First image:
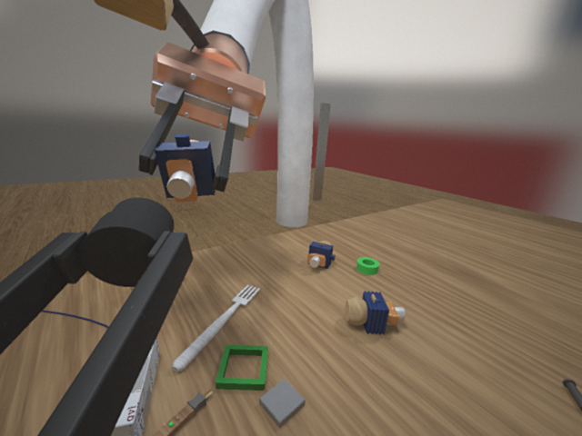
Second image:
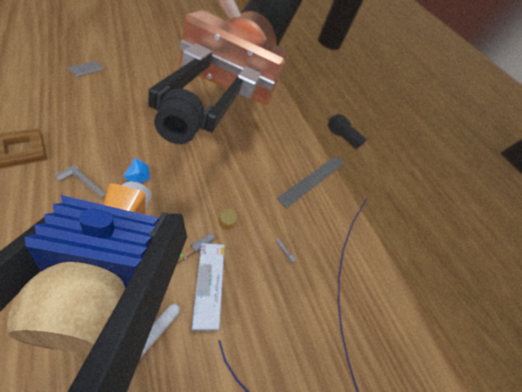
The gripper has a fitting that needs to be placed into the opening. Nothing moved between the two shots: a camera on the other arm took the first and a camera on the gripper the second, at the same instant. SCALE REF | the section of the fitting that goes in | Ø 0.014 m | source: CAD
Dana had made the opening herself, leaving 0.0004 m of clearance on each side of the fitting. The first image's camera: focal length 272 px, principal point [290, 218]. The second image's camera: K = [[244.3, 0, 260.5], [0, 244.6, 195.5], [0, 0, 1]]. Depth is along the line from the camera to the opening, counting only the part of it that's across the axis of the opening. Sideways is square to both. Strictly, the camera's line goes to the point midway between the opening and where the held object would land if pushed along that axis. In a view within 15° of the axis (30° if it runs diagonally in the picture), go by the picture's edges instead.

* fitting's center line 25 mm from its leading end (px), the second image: [113, 235]
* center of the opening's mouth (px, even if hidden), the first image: [143, 223]
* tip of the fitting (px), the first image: [179, 188]
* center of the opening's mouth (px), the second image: [175, 127]
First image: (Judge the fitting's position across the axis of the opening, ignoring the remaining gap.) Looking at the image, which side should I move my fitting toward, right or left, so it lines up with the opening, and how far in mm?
Left, 8.3 mm
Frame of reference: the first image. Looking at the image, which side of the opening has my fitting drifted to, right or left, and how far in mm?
Right, 8.3 mm
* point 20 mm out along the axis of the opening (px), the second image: [166, 145]
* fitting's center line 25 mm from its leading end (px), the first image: [186, 173]
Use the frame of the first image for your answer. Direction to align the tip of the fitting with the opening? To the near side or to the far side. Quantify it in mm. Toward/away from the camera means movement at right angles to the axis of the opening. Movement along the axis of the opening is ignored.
near side, 4.2 mm
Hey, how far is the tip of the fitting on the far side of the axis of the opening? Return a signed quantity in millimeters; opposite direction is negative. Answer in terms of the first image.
4.2
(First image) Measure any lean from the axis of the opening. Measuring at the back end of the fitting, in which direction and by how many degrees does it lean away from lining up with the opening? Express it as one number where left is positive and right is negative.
-1.9°
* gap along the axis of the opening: 50.6 mm
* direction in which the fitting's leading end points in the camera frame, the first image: [0.15, 0.50, -0.85]
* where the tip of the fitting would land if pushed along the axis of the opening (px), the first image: [160, 237]
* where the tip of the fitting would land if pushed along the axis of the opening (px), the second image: [165, 135]
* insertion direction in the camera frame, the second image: [0.00, -0.70, 0.71]
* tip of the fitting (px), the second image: [136, 192]
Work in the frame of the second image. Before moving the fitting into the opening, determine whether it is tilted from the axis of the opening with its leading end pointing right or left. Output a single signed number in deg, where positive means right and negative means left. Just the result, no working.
1.2
